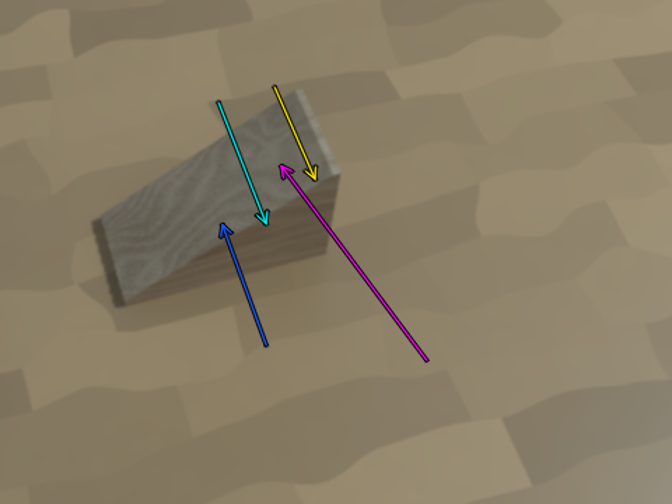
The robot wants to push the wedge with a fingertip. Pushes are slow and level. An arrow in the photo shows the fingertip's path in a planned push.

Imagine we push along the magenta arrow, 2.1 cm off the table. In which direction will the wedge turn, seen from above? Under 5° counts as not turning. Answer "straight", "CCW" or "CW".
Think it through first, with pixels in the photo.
The push goes from (426, 360) to (281, 165).
In the photo, it goes mostly up.
The center of mass is at (241, 203). Projected to the push's height, it's at (242, 188).
The push's line passes right of the center of mass.
Pushing up, right of the center of mass, turns it counterclockwise.
Answer: CCW
